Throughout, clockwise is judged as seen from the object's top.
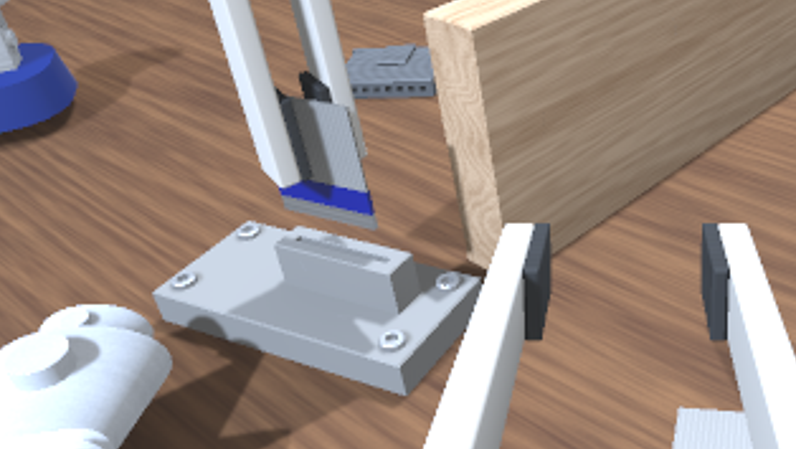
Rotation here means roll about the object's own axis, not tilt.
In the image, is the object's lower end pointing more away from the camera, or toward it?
Away
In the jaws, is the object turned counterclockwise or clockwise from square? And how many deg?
27° counterclockwise
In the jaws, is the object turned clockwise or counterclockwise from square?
Counterclockwise
